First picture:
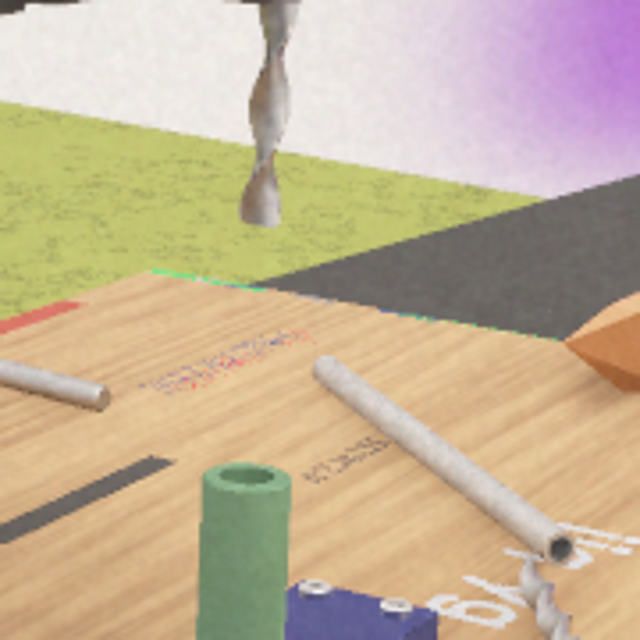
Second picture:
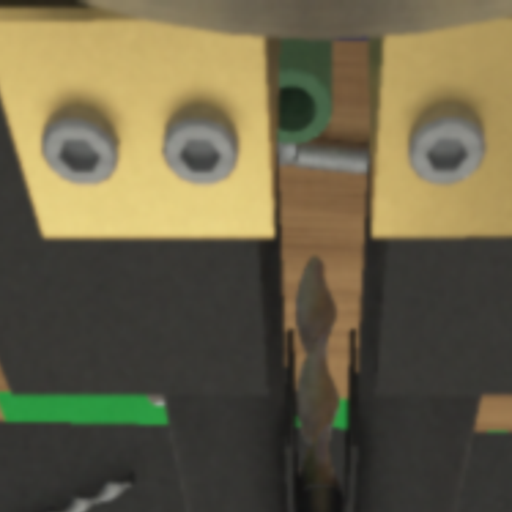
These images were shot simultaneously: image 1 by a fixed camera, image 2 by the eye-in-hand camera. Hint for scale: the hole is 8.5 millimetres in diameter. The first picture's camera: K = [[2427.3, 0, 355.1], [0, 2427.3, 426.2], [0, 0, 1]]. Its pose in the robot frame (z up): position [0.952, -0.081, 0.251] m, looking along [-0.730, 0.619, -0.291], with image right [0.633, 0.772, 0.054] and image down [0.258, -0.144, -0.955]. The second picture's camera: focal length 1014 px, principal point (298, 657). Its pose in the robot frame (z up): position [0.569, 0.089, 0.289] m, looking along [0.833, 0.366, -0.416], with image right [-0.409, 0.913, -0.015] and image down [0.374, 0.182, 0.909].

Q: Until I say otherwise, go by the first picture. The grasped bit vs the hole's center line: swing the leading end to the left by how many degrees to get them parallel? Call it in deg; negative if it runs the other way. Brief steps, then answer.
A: Leading end at (258, 223)
30 mm back along its center line: (277, 22)
If it were straight, that would be at (267, 21)
The difference has a component of 10.2 px to the right
At about 6.89 px/mm, that's 10.2 / 6.89 = 1.5 mm
Its back end leans asin(1.5 / 30) = 3° that way, so its leading end points to the left
So: -3
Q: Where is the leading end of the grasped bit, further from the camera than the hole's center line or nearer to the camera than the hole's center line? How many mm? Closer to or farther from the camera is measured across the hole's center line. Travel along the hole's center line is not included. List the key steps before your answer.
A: The first picture: leading end at (258, 223), hole at (247, 475)
The second picture: leading end at (315, 271), hole at (291, 109)
Let g be the gap along the axis, d the offset away from the first picture's camera, and s the offset to the right in the first picture
s ≈ 0.0 mm
In the first picture it looks 37.5 mm out along the axis: 0.95 g + 0.31 d = 37.5
In the second picture it looks 4.2 mm across the axis (right is positive): 0.87 d + 0.5 s = 4.2
Solving: g = 37.9 mm, d = 4.8 mm
So: Further, 4.8 mm
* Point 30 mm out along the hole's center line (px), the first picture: (255, 283)
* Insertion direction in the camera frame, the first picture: [-0.05, 0.96, 0.29]
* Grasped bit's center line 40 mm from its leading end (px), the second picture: (320, 506)
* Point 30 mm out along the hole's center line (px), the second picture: (287, 243)
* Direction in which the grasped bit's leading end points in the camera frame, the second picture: [-0.01, -0.93, 0.38]
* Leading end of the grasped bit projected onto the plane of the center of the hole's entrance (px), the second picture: (317, 97)
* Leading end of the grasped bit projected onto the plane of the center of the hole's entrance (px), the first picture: (247, 465)
